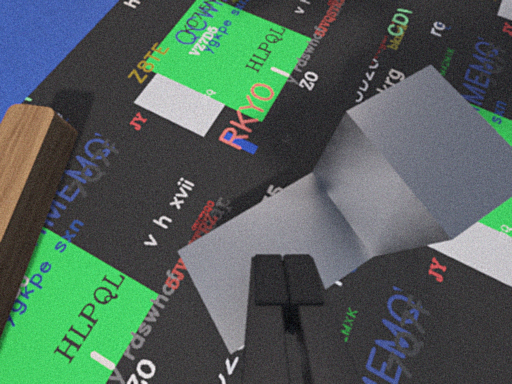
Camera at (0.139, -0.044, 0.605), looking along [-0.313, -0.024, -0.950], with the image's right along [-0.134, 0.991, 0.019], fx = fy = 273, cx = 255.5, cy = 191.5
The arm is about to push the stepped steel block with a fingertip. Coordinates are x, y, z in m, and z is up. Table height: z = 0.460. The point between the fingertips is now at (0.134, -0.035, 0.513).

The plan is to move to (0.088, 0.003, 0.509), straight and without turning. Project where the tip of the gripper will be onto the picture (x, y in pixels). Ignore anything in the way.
(388, 162)

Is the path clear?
No

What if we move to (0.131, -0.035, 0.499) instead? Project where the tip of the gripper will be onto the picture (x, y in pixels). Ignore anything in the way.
(278, 264)

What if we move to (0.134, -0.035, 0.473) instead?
(271, 273)

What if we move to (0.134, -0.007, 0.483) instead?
(338, 281)

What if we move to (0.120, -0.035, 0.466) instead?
(274, 245)

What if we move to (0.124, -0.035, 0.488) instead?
(277, 248)

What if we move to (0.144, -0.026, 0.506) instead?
(302, 306)

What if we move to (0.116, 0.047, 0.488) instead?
(470, 255)
